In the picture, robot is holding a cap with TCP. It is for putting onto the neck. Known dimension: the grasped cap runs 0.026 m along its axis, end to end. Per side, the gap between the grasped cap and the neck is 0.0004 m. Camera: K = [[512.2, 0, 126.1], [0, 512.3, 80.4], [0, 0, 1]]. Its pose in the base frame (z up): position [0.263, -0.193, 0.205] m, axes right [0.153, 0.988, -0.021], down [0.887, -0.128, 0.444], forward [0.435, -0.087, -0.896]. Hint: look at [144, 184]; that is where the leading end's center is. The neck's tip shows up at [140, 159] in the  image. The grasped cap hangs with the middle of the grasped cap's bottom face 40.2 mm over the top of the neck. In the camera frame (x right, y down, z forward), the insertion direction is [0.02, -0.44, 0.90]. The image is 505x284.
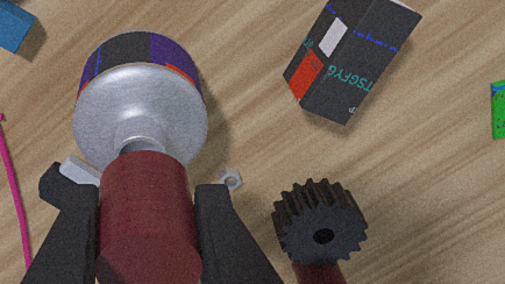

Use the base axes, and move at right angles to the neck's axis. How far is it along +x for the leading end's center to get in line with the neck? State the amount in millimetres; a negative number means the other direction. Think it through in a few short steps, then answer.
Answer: Move right ≈ -1.3 mm, along [0.13, 0.99, 0.00]
Move to the far side ≈ 20.3 mm, along [0.99, -0.13, 0.00]
x: -1.3 × 0.13 + 20.3 × 0.99 = 19.9 mm
Final answer: +19.9

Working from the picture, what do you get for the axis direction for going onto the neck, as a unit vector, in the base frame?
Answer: [0.00, 0.00, -1.00]

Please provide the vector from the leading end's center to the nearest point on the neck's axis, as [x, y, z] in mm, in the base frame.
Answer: [20.0, -4.0, 0.0]

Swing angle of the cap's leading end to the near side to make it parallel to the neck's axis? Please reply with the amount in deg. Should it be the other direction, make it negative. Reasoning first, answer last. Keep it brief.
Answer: Leading end at [144, 184]
20 mm back along its center line: [147, 246]
If it were straight, that would be at [145, 241]
The difference has a component of 5.9 px to the far side
At about 3.41 px/mm, that's 5.9 / 3.41 = 1.7 mm
Its rear end leans asin(1.7 / 20) = 5° that way, so its leading end points to the near side
Final answer: -5

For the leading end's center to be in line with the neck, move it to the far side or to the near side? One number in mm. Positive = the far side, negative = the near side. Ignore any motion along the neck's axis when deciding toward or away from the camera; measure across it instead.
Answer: +20.3

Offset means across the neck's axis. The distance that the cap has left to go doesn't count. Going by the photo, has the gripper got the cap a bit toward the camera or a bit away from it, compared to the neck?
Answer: A bit toward the camera, 20.3 mm.
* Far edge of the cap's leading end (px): [144, 216]
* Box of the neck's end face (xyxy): [113, 136, 167, 180]
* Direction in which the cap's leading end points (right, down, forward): [0.00, -0.52, 0.85]
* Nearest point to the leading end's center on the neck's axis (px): [140, 244]
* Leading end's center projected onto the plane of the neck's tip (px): [143, 107]
